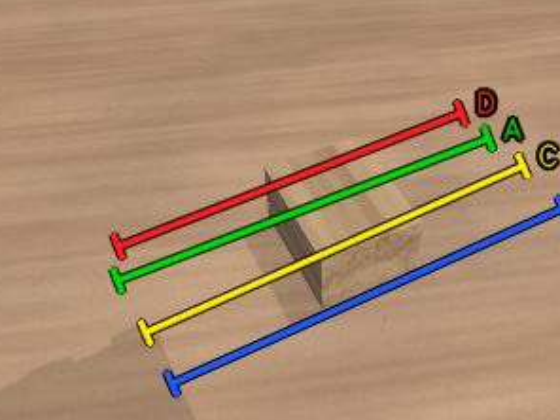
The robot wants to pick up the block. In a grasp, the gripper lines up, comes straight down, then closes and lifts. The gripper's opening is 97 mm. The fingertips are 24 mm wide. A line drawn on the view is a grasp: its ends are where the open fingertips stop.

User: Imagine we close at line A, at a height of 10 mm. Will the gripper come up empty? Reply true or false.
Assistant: false
